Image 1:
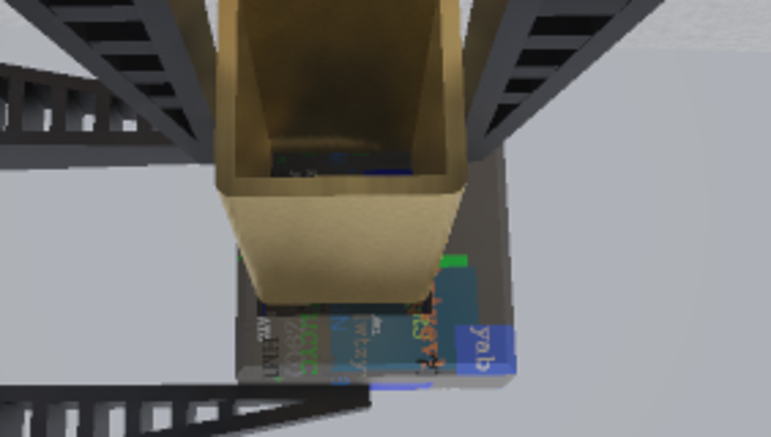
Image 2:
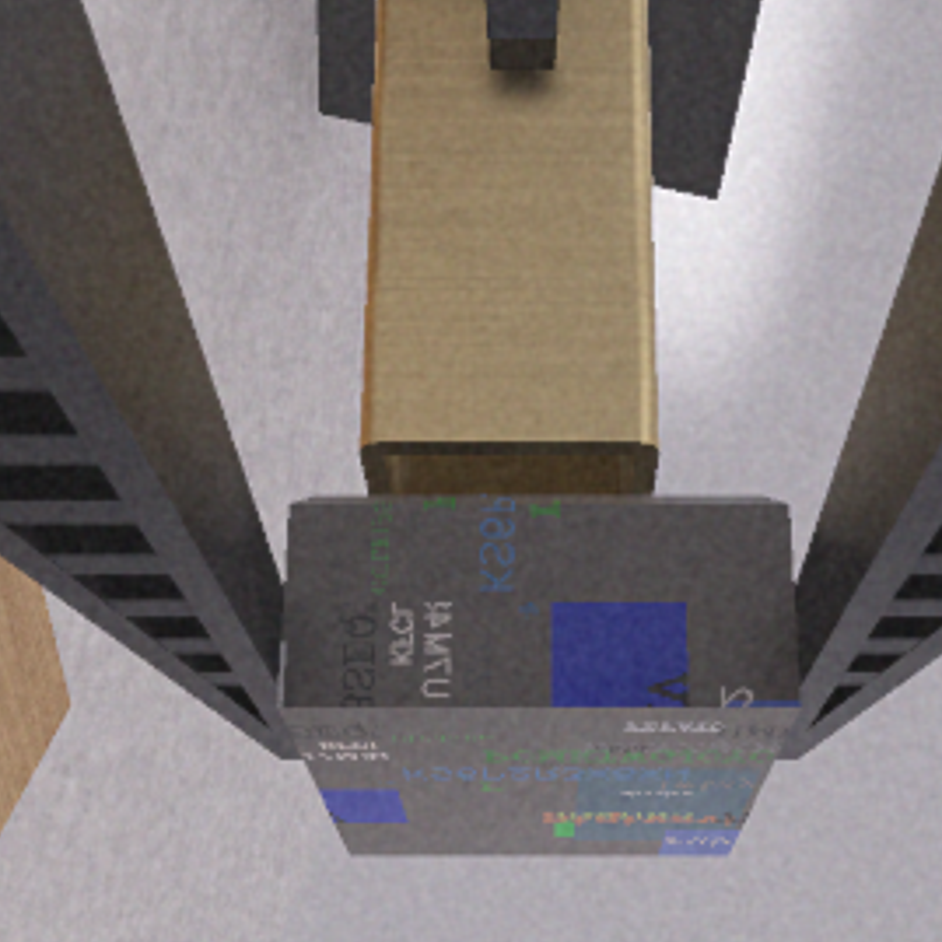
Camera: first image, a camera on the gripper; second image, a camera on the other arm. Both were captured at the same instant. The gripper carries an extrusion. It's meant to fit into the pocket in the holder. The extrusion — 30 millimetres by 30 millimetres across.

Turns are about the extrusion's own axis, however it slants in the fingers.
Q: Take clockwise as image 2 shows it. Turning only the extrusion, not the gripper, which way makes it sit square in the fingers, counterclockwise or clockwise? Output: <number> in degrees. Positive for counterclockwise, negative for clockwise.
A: 0
